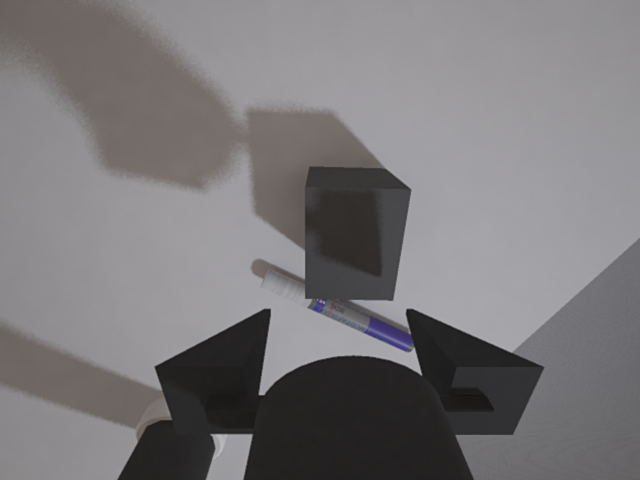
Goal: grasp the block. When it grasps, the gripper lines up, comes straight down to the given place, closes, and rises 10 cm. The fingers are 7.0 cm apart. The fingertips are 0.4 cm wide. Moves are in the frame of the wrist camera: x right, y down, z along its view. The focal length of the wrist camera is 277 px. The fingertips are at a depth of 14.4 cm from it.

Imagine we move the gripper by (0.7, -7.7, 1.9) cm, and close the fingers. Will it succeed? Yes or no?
Yes

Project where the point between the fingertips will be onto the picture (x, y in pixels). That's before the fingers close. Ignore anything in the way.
(347, 170)

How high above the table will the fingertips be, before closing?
2.9 cm

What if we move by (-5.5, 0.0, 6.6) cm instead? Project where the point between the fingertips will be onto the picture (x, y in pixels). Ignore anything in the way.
(259, 288)

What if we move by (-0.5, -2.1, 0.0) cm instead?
(328, 270)

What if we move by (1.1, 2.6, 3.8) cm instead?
(350, 335)

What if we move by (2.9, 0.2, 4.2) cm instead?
(376, 297)
